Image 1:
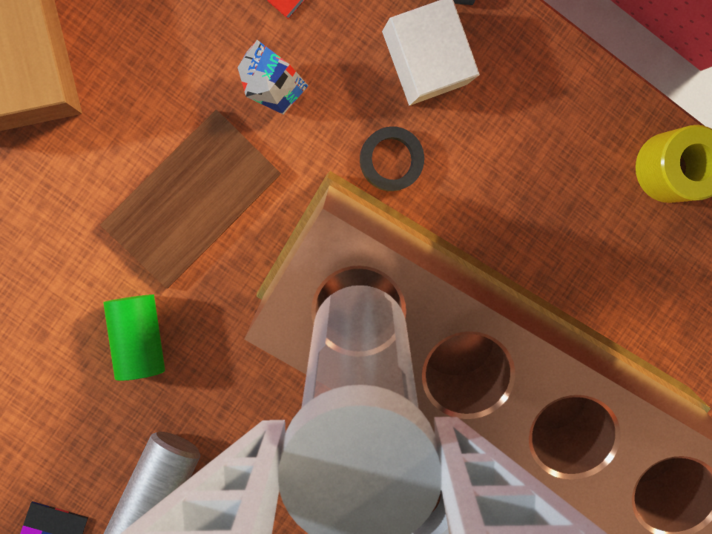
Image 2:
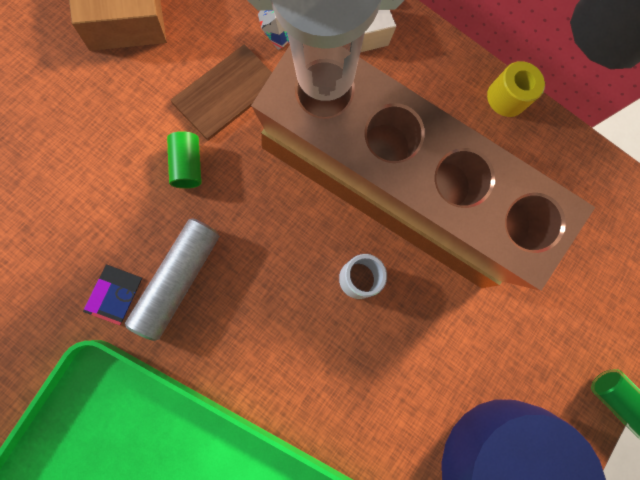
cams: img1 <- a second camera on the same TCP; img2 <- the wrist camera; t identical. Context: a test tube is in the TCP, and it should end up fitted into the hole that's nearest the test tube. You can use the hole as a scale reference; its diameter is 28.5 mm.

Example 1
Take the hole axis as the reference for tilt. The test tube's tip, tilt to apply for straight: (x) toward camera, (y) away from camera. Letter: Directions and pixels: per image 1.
y

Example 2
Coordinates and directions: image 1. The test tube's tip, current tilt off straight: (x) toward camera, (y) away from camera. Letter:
x

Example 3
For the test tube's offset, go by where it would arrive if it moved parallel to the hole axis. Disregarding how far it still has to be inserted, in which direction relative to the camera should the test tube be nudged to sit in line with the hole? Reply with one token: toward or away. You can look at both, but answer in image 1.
away

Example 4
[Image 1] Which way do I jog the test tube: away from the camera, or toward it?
away

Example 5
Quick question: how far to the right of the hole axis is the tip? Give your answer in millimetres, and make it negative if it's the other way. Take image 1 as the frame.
1
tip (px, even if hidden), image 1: [360, 328]
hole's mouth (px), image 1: [358, 311]
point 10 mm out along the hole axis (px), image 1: [358, 320]
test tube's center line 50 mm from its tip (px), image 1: [359, 403]
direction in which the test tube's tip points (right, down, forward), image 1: [0.01, -0.29, 0.96]
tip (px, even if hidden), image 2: [325, 71]
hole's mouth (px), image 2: [324, 88]
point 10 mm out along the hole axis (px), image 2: [324, 81]
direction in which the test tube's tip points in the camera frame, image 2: [0.01, -0.07, 1.00]
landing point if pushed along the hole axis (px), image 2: [325, 86]
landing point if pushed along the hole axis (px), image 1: [360, 308]
